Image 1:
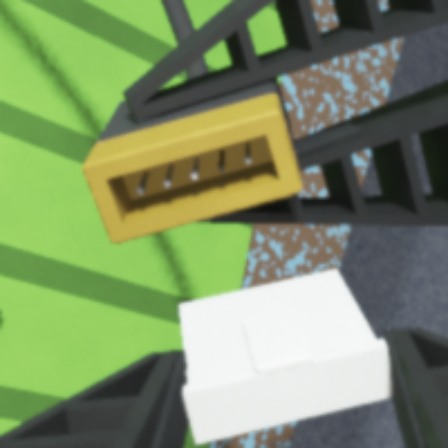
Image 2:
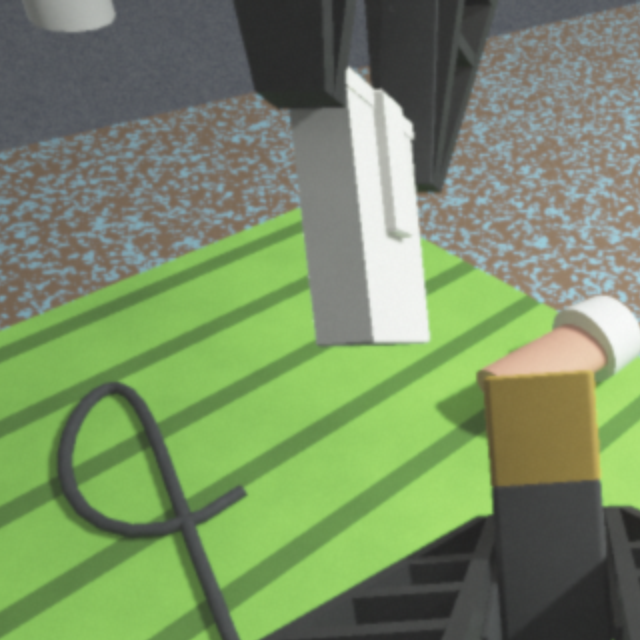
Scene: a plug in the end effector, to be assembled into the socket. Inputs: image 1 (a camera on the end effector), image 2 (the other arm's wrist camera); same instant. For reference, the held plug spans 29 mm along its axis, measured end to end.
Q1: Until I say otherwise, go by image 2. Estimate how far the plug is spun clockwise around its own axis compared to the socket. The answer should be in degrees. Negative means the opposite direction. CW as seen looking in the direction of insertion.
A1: +6

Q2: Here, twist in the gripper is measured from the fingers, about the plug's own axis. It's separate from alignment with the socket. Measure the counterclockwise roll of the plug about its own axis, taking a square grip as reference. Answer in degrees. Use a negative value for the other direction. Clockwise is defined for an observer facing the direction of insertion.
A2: +5

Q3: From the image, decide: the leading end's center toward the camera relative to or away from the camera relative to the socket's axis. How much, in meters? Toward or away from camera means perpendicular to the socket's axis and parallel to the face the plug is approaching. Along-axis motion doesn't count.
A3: Toward, 0.0019 m

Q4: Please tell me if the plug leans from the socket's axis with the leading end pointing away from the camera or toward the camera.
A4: Away
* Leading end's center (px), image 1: (262, 306)
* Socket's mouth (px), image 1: (193, 179)
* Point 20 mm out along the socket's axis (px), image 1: (186, 223)
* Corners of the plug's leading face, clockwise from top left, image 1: (179, 303), (335, 268), (342, 308), (189, 343)
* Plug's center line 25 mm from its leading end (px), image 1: (286, 379)
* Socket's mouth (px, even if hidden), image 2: (542, 381)
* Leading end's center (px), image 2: (379, 344)
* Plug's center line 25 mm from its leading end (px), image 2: (357, 138)
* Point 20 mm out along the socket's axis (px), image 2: (531, 230)
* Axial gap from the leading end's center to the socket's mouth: 0.0057 m
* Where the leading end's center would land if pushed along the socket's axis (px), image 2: (382, 389)
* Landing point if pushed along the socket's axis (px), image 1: (262, 291)

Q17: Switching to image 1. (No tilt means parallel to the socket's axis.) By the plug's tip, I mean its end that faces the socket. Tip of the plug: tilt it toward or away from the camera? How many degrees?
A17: Toward, 2°

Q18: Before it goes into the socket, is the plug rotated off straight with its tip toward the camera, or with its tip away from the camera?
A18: It's rotated with its tip away from the camera.

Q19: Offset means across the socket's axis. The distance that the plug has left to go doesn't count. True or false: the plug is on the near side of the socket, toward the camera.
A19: False

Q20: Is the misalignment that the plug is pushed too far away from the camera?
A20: Yes
